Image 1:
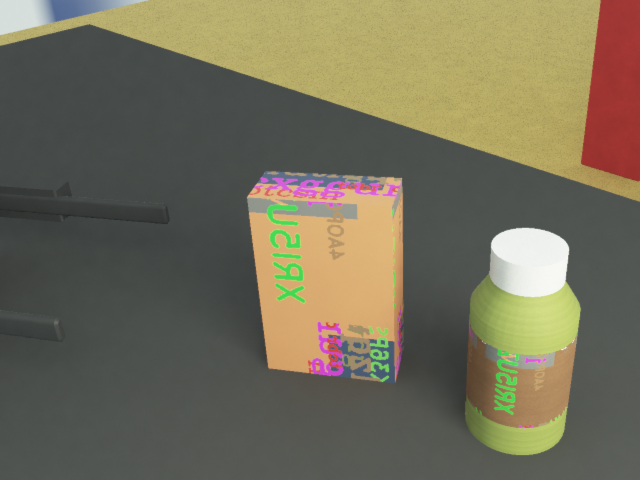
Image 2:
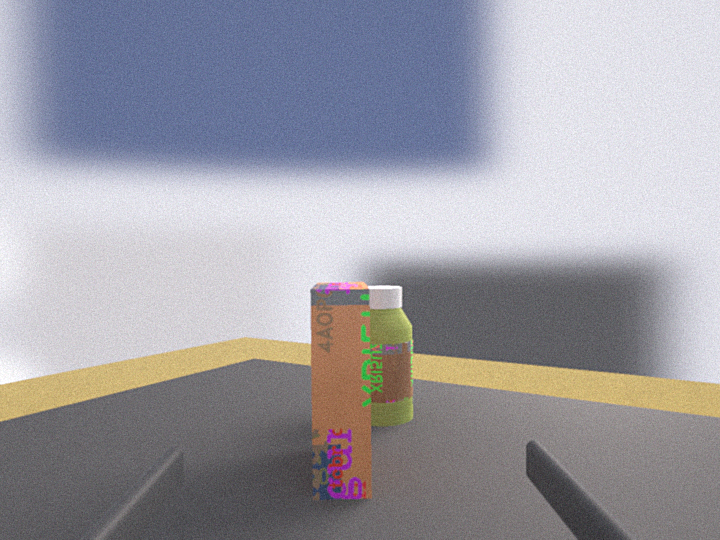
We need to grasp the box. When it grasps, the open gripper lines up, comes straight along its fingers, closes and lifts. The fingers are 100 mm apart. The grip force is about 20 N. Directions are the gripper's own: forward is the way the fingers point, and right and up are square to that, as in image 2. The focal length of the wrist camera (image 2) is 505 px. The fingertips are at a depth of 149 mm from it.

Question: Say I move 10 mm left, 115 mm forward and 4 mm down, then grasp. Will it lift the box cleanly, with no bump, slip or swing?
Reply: Yes
